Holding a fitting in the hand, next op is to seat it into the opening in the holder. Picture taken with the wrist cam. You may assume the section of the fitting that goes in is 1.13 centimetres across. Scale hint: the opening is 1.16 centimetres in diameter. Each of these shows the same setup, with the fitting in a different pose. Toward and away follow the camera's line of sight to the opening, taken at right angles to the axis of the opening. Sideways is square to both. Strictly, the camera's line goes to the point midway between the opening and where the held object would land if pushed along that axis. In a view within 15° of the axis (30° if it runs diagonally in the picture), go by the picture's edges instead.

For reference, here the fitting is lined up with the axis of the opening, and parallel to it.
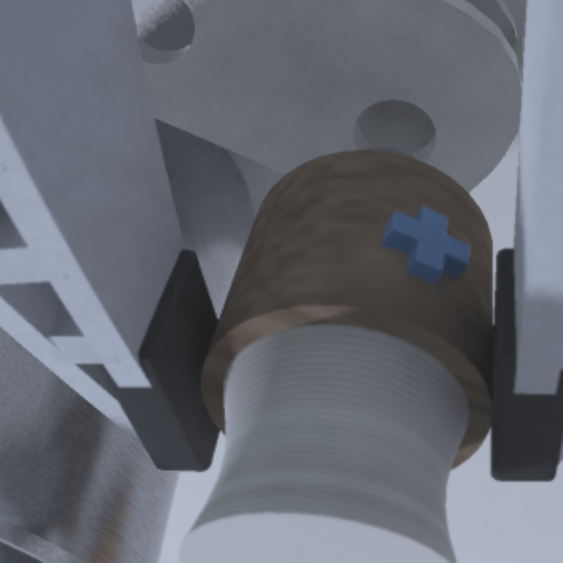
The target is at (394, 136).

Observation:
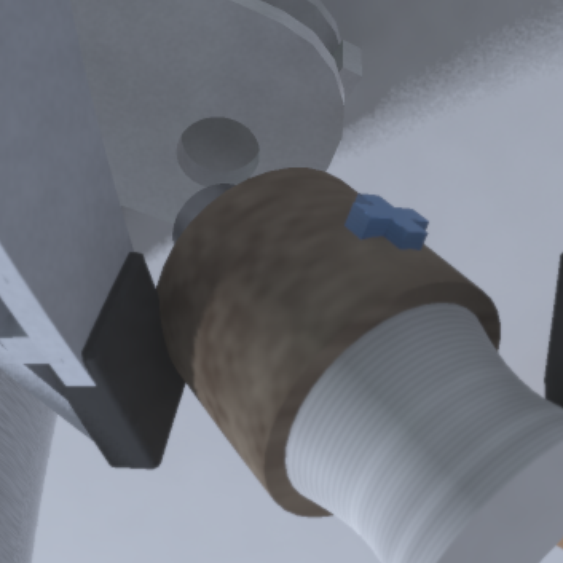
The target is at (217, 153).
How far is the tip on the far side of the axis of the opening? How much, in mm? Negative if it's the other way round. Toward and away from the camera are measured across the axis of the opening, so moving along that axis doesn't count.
0.8
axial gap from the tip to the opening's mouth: 14.4 mm

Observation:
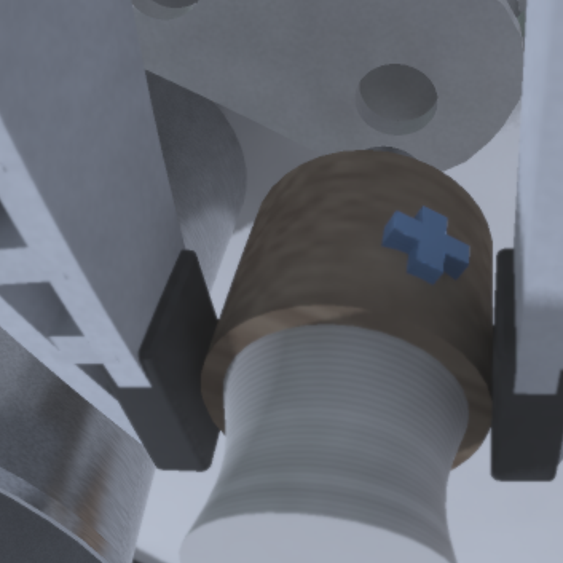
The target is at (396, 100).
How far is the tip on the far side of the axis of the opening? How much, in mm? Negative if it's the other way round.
3.7
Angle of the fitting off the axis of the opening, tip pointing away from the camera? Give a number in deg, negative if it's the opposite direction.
0
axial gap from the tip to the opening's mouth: 14.9 mm

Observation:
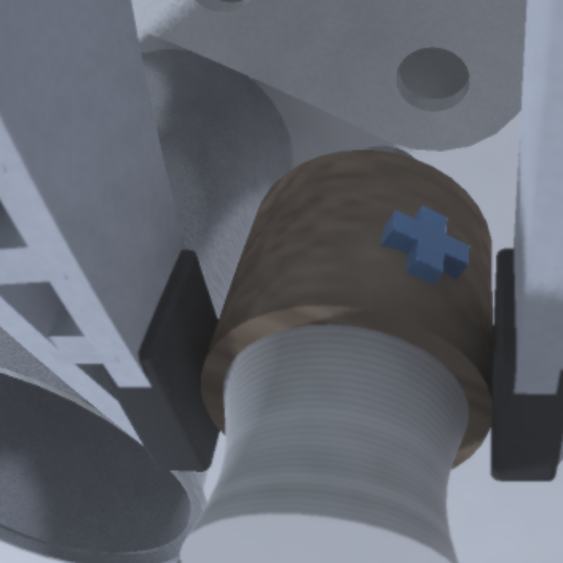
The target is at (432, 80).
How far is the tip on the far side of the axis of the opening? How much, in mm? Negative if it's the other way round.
1.0
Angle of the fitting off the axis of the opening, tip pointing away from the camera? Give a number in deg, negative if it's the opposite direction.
0
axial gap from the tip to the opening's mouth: 28.6 mm

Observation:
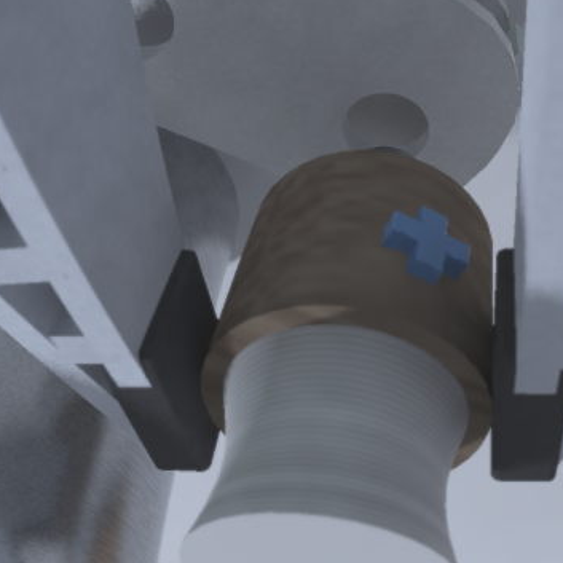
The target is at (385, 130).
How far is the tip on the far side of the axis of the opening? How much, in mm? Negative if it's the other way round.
2.4
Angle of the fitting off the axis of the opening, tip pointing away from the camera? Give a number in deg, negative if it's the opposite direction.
1
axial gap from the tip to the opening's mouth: 8.4 mm

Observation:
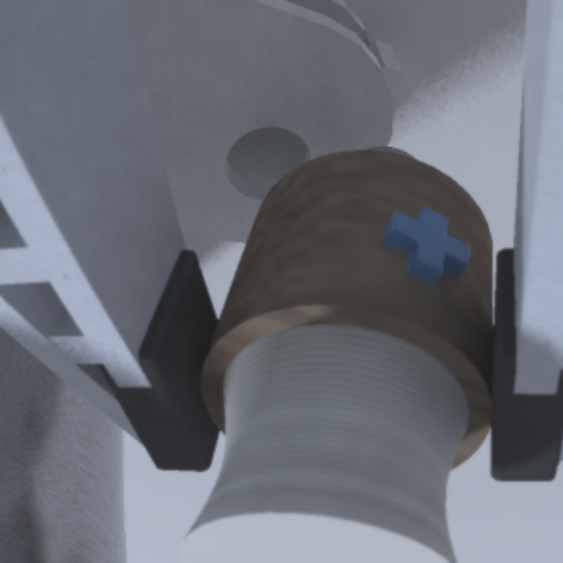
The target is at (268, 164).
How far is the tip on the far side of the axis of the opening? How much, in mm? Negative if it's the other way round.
1.2
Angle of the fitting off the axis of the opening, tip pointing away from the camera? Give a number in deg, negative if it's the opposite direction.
2
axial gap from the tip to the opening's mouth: 8.8 mm

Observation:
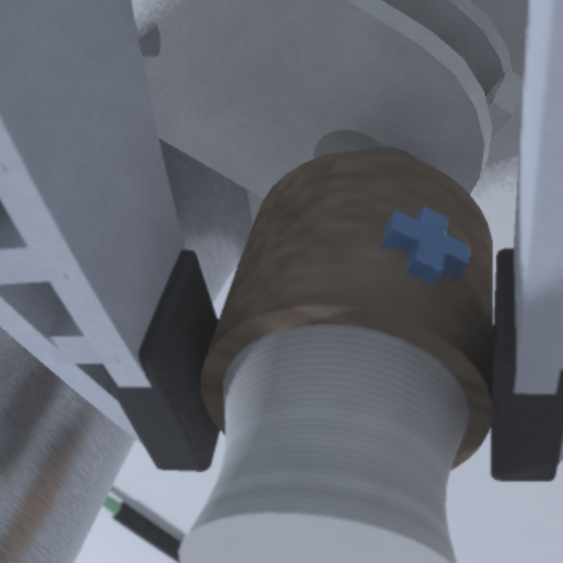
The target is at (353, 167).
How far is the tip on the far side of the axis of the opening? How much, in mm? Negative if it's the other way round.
-2.9
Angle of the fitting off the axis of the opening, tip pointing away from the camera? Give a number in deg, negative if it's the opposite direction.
7
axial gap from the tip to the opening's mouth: 2.7 mm

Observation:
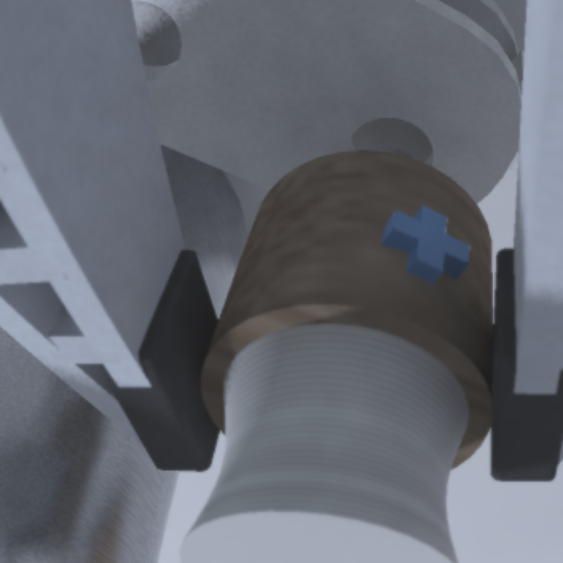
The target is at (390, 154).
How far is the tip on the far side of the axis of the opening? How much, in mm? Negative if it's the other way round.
0.1
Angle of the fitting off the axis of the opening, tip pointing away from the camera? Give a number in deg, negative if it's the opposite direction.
0
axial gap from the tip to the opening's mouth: 6.5 mm
